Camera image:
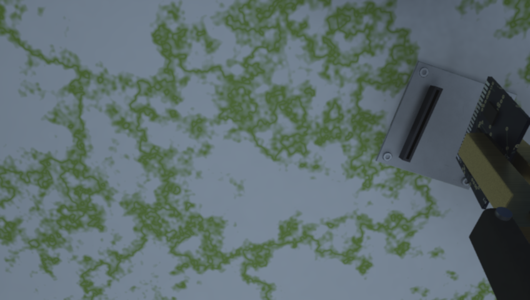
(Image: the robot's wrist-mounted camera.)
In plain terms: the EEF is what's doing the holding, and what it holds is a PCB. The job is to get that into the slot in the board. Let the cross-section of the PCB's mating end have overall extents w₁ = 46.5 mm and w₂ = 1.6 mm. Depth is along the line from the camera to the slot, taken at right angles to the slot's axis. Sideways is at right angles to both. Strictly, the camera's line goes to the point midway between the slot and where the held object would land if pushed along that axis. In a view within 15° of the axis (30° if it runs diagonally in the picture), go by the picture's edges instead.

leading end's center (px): (472, 120)
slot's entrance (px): (422, 125)
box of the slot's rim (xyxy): [405, 89, 439, 159]
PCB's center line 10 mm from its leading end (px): (479, 131)
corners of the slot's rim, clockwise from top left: (436, 89), (439, 90), (408, 159), (405, 158)
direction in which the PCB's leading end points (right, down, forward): [0.13, -0.60, 0.79]
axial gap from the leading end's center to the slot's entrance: 0.0488 m
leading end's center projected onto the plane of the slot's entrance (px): (426, 105)
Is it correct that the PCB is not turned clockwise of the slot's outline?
Yes
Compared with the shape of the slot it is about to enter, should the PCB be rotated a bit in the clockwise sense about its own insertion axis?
Yes
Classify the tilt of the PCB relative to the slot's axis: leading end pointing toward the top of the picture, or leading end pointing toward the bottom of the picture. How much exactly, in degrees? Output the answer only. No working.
up, 23°
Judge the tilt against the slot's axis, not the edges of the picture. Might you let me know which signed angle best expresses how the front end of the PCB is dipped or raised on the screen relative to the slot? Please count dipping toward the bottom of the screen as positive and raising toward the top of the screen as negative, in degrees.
-23°
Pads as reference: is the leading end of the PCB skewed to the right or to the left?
right
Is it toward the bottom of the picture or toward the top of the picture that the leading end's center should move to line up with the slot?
down
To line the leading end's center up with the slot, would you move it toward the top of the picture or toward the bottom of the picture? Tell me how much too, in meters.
down, 0.0121 m
